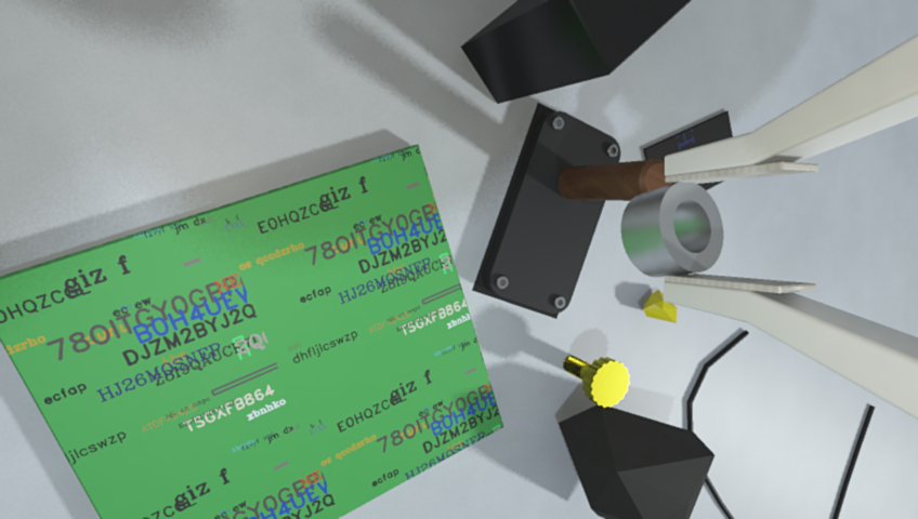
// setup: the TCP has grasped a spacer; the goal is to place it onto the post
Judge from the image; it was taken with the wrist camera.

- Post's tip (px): (658, 180)
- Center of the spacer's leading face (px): (652, 235)
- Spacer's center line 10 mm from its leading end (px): (681, 228)
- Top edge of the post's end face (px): (659, 163)
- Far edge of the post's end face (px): (672, 180)
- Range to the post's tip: 18.5 cm
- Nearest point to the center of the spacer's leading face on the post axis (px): (702, 178)
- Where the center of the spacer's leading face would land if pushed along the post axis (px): (612, 231)

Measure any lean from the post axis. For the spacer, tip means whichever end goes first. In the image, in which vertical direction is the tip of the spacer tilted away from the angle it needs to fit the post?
Down

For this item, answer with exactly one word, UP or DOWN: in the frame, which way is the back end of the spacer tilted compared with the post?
UP

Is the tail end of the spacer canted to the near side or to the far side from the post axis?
Far side

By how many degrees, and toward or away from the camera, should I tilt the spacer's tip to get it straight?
7.3 degrees, away from the camera.

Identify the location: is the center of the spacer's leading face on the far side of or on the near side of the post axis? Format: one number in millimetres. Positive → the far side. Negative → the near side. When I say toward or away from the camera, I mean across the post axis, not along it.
-16

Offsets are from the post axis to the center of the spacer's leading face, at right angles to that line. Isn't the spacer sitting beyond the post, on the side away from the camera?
No
